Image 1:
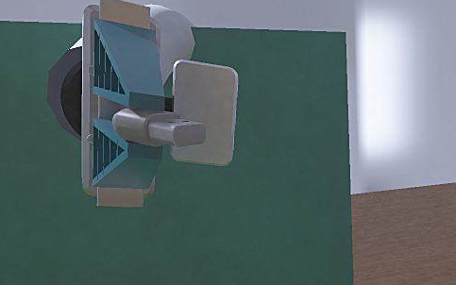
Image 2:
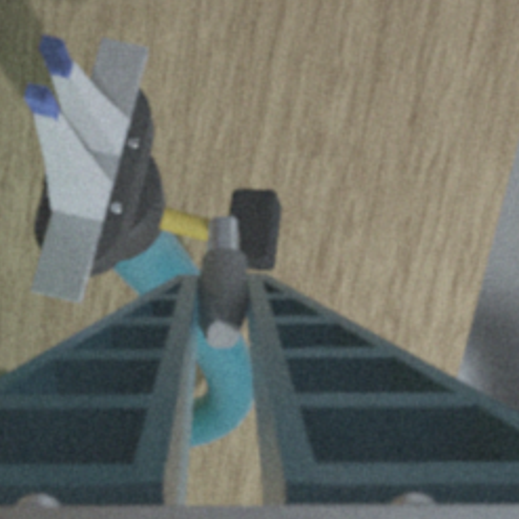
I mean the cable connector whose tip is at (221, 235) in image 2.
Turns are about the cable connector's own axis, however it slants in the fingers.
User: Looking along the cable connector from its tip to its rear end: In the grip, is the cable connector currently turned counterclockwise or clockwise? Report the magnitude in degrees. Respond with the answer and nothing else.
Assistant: 6.5° counterclockwise

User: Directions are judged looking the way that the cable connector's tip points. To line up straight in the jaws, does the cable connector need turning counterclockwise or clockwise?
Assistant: Counterclockwise

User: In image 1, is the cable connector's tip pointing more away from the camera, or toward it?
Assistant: Toward

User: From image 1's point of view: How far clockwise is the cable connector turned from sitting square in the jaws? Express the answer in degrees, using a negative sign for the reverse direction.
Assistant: -6.5

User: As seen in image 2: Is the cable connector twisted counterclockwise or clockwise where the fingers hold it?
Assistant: Clockwise
